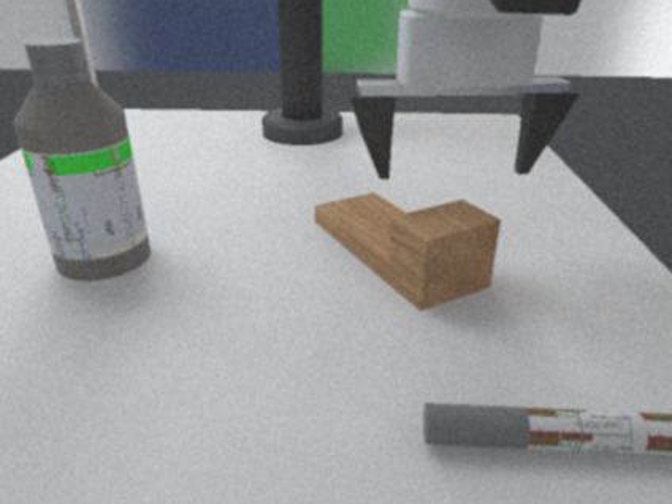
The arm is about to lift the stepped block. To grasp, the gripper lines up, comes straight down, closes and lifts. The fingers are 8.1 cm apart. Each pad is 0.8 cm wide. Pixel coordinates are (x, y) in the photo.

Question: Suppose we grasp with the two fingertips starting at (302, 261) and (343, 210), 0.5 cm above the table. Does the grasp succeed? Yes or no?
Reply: No
